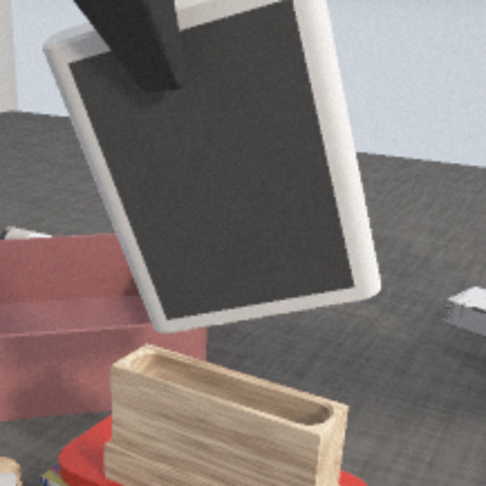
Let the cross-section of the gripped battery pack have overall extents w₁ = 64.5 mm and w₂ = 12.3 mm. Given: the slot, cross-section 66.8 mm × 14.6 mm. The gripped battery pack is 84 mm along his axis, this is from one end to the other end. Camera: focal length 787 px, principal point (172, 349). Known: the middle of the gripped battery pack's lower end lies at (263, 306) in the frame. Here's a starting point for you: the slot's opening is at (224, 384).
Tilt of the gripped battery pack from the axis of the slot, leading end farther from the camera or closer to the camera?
farther
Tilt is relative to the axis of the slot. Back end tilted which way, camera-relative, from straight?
Toward the camera.
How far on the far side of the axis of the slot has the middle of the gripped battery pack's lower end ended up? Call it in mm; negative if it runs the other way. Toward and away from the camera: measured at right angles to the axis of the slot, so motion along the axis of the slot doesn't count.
-6
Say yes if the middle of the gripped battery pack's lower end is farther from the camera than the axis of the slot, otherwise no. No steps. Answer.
no
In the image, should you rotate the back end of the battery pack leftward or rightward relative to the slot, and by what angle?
Rightward, 18°
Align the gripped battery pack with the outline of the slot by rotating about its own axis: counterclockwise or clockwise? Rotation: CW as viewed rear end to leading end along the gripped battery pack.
clockwise
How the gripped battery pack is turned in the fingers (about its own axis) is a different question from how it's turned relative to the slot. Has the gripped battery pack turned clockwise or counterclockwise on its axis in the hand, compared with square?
counterclockwise
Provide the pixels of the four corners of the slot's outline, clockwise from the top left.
(121, 364), (148, 347), (337, 406), (316, 427)
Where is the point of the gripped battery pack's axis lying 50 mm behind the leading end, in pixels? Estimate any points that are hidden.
(213, 141)
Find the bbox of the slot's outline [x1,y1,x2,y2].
[121, 347, 337, 427]
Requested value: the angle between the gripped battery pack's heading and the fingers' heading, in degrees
0 degrees
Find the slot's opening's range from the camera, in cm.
23.9 cm
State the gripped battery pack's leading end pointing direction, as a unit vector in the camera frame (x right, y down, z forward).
[0.31, 0.78, 0.55]
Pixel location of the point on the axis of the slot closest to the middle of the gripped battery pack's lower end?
(229, 297)
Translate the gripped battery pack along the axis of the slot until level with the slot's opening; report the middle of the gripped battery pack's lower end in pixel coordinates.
(256, 395)
